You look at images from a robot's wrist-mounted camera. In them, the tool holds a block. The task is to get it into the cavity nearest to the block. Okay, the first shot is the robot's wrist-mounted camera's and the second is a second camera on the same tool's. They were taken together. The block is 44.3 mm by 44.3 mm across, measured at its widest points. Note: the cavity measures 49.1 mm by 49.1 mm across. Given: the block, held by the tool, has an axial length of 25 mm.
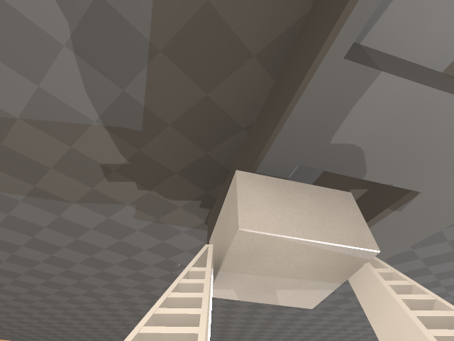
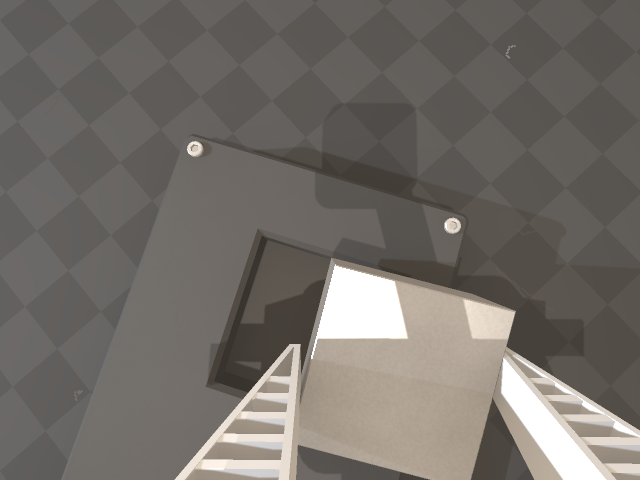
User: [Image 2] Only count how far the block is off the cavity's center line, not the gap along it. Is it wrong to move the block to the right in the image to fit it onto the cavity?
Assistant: Yes

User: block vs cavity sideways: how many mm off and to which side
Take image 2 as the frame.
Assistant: 22.5 mm, right

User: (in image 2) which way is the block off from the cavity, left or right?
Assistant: right

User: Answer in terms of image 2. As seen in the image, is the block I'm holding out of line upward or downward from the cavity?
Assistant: downward

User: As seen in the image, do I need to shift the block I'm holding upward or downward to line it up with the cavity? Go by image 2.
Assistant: upward

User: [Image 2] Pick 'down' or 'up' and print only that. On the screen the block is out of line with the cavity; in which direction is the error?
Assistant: down

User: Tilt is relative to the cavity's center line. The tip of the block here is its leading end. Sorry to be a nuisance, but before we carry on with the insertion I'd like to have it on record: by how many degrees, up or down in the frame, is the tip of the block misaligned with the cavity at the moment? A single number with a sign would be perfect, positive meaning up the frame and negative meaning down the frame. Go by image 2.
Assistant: +8°

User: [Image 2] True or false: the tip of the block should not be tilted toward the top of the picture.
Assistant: True

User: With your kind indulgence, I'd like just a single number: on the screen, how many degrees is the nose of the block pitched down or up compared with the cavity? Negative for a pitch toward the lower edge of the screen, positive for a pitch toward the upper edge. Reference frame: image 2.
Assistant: +8°

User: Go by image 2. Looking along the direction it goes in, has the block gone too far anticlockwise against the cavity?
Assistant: Yes

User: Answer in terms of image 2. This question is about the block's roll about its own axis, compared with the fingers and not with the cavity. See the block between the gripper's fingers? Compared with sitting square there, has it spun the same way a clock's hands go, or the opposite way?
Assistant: It has spun the same way as a clock's hands, by 14°.
